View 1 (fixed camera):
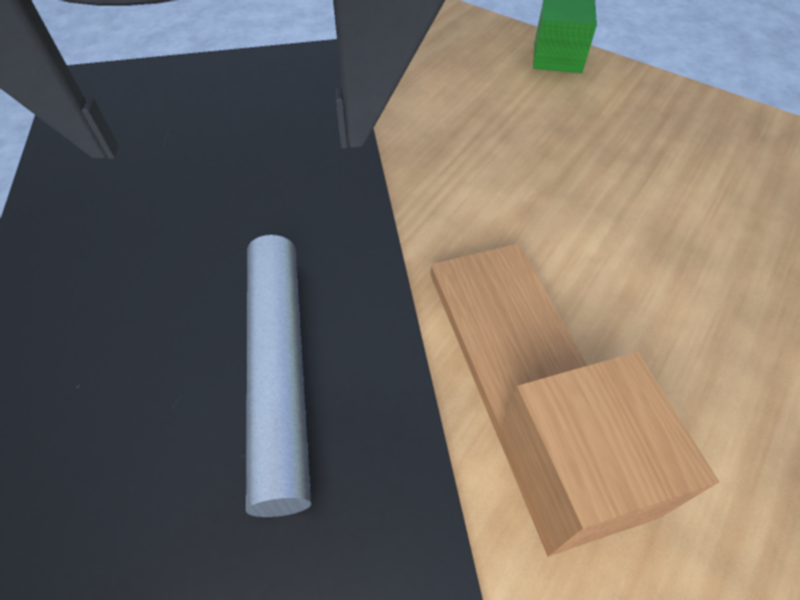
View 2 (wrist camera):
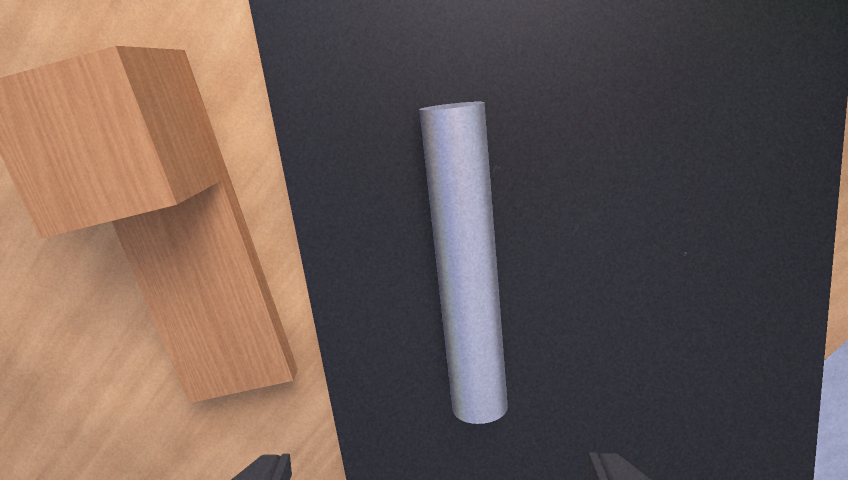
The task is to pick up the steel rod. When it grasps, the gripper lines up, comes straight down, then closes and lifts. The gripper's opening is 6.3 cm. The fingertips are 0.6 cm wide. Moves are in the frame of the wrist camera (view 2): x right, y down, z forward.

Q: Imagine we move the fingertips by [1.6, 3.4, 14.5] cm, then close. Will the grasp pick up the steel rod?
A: No

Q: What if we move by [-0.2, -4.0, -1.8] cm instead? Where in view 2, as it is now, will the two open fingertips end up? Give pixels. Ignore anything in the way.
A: [259, 283] and [607, 279]

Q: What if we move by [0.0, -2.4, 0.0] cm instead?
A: [291, 351] and [587, 348]
